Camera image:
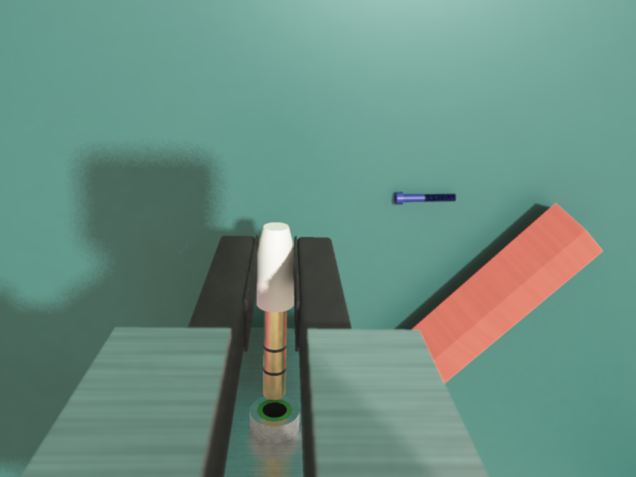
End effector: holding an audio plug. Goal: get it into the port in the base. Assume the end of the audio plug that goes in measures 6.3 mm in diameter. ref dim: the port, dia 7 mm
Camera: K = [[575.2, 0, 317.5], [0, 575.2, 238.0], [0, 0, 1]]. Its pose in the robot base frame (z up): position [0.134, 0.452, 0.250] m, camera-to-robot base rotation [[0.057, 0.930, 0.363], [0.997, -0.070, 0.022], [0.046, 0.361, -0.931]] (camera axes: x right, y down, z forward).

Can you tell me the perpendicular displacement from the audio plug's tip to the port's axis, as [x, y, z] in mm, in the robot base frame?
[0.0, 0.2, 2.9]

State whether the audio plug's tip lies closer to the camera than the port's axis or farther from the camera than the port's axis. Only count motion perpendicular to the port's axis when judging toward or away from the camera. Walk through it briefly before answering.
Tip at (274, 396), port at (274, 410)
Gap along the axis ≈ 2.6 mm
Pushed straight in, it lands at (274, 403)
Its miss has a component of 6.4 px farther from the camera
Scale that way ≈ 2.2 px/mm
Offset = 6.4 / 2.2 = 2.9 mm
Answer: farther

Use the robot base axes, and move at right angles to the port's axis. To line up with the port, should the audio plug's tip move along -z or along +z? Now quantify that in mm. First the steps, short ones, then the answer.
Move right ≈ 0.2 mm, along [0.09, 1.00, -0.02]
Move farther from the camera ≈ -2.9 mm, along [0.00, -0.02, -1.00]
z: 0.2 × -0.02 + -2.9 × -1.0 = 2.9 mm
Answer: +z, 2.9 mm

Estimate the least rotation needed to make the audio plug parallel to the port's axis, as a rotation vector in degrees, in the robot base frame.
[0, 0, 0]

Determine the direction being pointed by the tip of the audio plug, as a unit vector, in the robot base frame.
[1.00, -0.09, 0.00]

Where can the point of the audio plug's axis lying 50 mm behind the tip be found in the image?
(276, 234)

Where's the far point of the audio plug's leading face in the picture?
(274, 391)

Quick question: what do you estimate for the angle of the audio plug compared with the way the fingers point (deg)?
87°

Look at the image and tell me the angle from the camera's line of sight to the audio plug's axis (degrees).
54°

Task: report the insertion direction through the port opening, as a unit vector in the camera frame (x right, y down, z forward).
[-0.04, 0.93, 0.36]

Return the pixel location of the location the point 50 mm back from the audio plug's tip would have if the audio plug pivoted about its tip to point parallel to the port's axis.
(276, 234)
